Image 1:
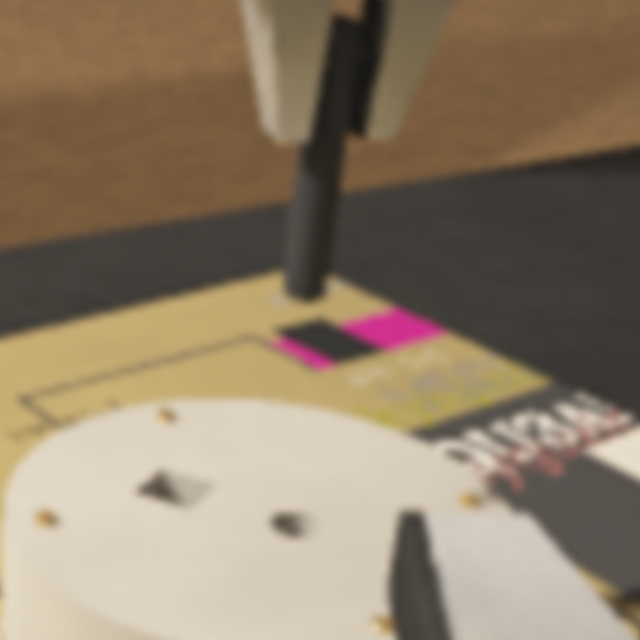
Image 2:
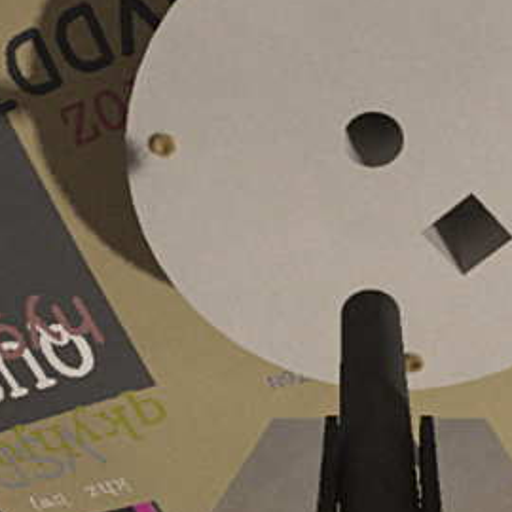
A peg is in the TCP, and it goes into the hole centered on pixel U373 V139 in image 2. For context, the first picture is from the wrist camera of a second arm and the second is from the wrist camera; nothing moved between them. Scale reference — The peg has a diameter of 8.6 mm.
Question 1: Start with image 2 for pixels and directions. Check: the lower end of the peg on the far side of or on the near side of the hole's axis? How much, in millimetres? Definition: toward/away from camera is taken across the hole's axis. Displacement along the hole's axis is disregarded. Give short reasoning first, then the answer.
Image 2: leading end at (370, 313), hole at (373, 139)
Image 1: leading end at (304, 294), hole at (297, 524)
Let g be the gap along the axis, d the offset away from image 2's camera, and s the offset to the right in image 2
s ≈ 0.0 mm
In image 2 it looks 24.9 mm out along the axis: 0.34 g + 0.94 d = 24.9
In image 1 it looks 43.5 mm out along the axis: 0.87 g + 0.43 d - 0.23 s = 43.5
Solving: g = 44.9 mm, d = 10.2 mm
Final answer: Far side, 10.2 mm
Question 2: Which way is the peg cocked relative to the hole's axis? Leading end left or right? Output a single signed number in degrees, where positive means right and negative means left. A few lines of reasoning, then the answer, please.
Leading end at (370, 313)
30 mm back along its center line: (376, 443)
If it were straight, that would be at (368, 452)
The difference has a component of 8.0 px right
At about 8.7 px/mm, that's 8.0 / 8.7 = 0.9 mm
Its back end leans asin(0.9 / 30) = 2° that way, so its leading end points left
Final answer: -2
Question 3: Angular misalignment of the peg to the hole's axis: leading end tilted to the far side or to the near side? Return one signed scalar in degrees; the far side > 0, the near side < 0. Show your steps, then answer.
If it were straight, the peg would be seen about 32° from end-on
It's seen about 30° from end-on
Its back end leans 32 - 30 = 2° to the near side, so its leading end points to the far side
Final answer: 2
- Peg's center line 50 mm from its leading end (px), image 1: (337, 27)
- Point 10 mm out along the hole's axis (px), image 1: (303, 481)
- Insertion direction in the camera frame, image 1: [-0.06, 0.84, 0.53]
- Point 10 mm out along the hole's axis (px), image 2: (372, 159)
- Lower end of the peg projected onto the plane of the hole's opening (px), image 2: (372, 189)
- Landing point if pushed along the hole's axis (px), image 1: (277, 500)
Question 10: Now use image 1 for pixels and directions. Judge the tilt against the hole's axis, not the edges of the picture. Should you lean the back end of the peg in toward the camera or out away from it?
away
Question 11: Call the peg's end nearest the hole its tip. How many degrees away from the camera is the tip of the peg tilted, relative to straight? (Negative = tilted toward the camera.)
3°
